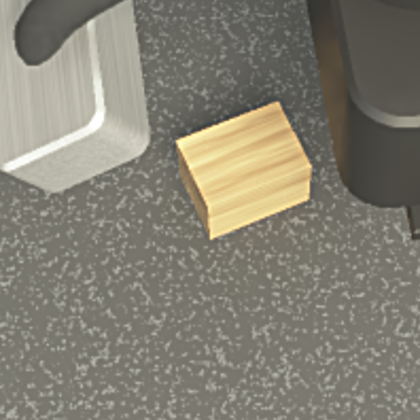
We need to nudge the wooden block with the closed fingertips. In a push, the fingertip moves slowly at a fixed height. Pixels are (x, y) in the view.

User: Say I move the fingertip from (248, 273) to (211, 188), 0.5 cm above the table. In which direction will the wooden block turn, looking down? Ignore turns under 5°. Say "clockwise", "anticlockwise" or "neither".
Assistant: clockwise
